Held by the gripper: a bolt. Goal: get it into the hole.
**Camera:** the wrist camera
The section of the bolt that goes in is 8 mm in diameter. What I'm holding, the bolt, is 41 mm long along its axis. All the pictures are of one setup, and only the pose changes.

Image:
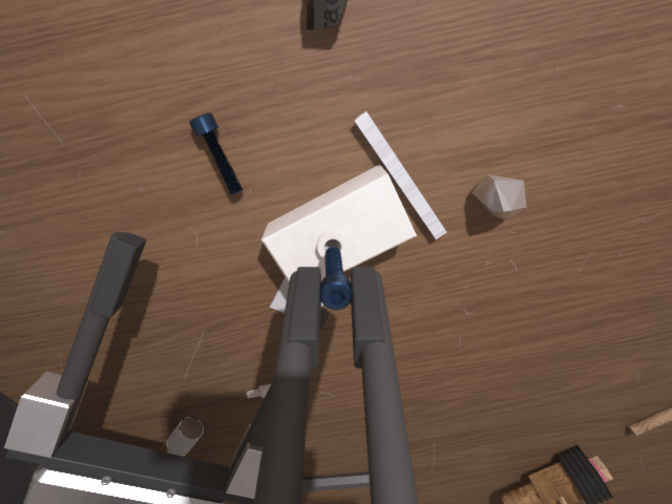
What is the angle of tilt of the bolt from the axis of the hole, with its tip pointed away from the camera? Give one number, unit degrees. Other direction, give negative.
0

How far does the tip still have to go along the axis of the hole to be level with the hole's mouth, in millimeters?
8.7 mm

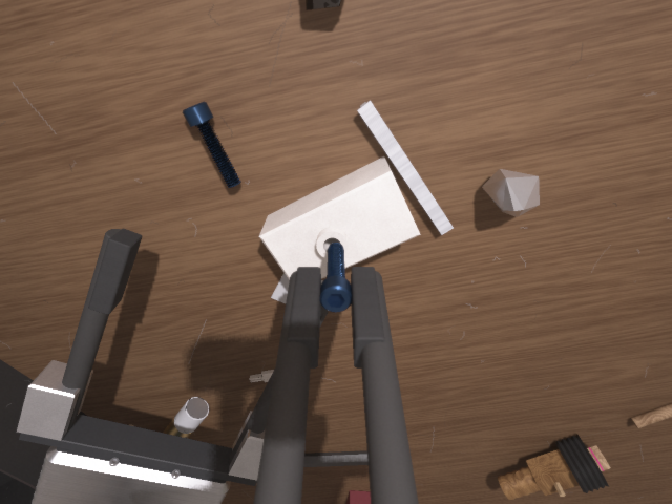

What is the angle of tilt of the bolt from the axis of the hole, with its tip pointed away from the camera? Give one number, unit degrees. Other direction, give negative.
0

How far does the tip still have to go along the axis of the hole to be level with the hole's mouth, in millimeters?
3.5 mm

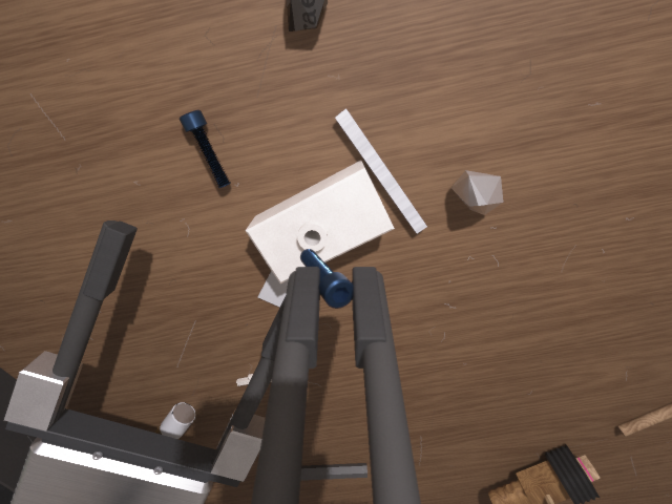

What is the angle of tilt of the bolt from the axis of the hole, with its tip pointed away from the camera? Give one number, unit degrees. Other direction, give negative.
5

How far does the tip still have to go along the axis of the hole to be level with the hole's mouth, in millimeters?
20.2 mm
